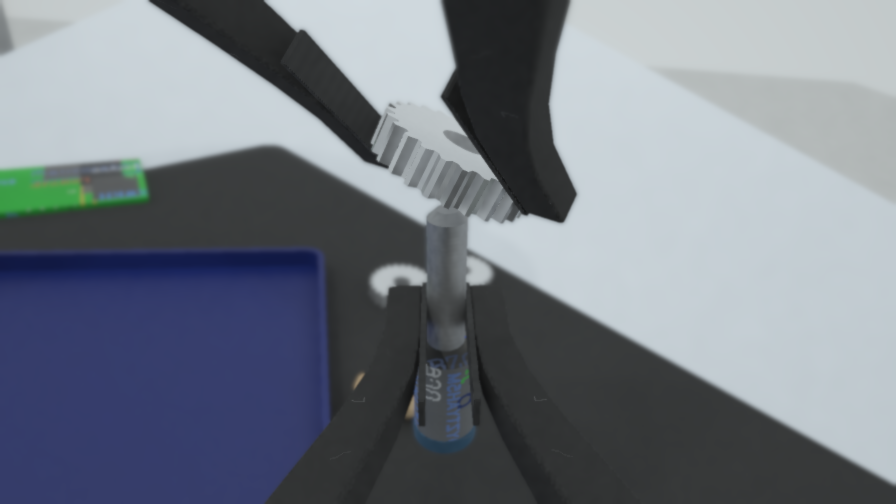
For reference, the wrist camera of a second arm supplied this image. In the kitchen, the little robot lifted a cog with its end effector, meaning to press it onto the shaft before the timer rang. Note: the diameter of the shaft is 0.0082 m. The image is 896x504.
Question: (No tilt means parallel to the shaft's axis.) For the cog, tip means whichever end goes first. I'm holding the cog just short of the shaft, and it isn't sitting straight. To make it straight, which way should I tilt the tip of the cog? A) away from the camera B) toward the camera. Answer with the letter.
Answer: A
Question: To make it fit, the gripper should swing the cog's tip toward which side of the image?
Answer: Right
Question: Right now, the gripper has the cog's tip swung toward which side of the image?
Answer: Left
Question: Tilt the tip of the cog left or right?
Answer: Right
